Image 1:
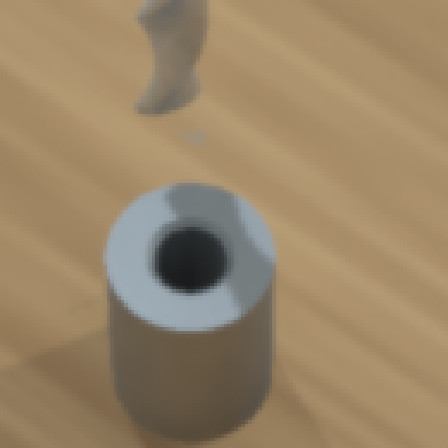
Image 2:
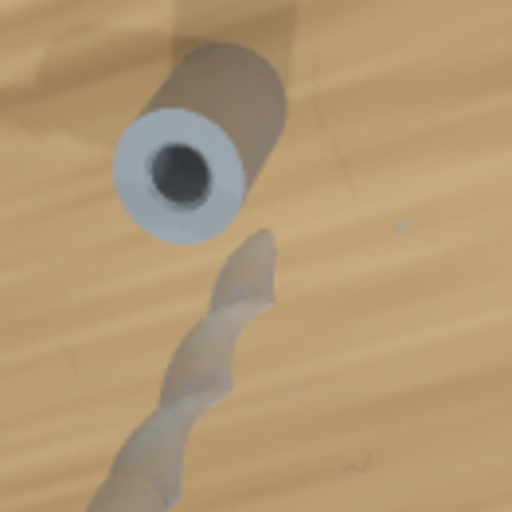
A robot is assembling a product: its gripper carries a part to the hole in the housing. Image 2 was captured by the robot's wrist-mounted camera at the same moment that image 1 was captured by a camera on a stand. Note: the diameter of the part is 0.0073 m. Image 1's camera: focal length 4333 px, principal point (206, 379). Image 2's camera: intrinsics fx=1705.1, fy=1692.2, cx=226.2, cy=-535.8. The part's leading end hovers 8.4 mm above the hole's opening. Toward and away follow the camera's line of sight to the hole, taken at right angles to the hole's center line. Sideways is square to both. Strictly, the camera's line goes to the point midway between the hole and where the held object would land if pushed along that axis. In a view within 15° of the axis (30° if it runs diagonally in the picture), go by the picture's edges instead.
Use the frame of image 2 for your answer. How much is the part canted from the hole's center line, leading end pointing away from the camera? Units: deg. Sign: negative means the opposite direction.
-2
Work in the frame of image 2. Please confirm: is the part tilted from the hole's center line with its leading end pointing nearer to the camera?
yes
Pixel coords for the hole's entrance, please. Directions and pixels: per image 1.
(190, 256)
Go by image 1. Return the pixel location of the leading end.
(168, 98)
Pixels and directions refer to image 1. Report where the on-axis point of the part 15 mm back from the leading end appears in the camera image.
(172, 21)
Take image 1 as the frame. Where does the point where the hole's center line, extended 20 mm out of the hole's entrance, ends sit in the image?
(189, 158)
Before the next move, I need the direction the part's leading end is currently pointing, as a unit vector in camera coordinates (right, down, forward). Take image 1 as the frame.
[-0.04, 0.45, 0.89]
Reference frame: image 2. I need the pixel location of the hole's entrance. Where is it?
(178, 176)
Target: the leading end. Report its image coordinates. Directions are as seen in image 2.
(263, 256)
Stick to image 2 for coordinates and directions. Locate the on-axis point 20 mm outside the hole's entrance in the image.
(130, 247)
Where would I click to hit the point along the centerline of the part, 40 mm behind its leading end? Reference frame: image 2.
(160, 454)
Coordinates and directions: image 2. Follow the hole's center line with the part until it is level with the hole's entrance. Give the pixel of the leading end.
(278, 226)
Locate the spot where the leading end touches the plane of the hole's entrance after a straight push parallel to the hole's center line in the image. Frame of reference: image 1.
(168, 140)
